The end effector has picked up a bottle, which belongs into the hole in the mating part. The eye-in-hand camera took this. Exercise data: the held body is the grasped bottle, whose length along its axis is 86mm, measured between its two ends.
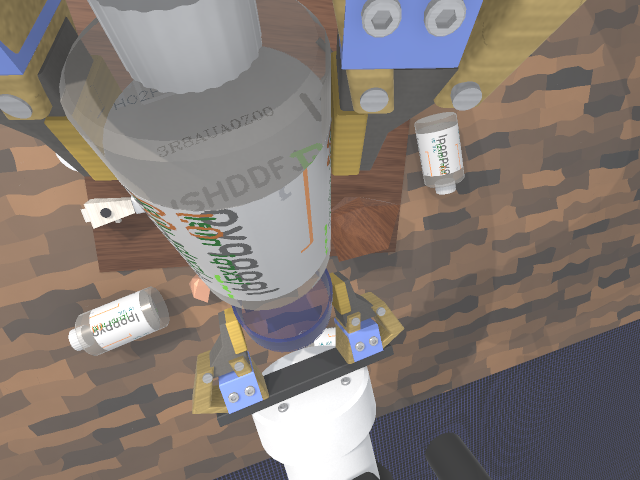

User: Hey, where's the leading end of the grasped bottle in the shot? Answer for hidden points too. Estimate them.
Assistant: (265, 248)
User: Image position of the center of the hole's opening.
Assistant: (281, 290)
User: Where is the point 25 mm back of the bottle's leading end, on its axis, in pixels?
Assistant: (251, 208)
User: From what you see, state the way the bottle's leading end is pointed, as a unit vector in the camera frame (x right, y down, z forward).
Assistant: [0.02, 0.46, 0.89]
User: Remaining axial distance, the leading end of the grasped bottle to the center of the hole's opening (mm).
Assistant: 55.3 mm
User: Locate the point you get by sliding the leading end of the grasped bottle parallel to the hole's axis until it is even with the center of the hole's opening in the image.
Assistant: (281, 300)
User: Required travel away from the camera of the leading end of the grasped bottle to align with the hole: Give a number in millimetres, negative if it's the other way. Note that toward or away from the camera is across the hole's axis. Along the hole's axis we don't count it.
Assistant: +4.6
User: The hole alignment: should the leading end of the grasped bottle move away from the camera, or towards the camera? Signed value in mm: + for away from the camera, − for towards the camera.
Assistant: +4.6
